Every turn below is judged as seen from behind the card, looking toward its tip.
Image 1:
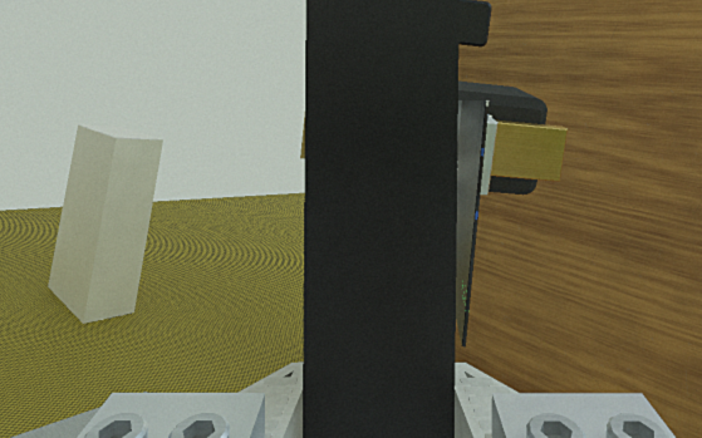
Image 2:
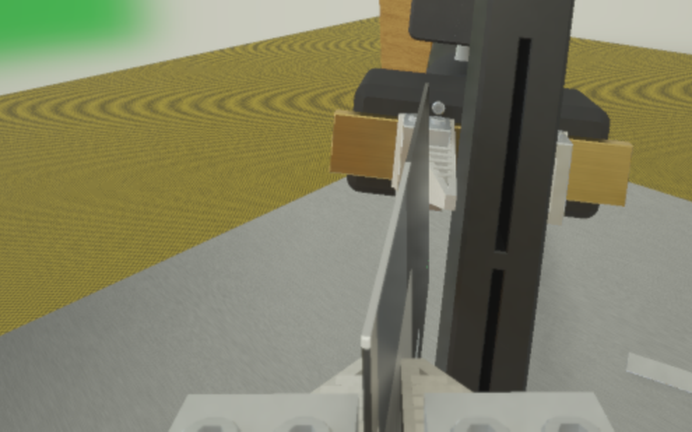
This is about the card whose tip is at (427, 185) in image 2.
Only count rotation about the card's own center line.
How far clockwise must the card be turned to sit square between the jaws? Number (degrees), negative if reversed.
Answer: 1
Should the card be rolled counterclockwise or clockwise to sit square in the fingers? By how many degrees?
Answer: clockwise, 1°
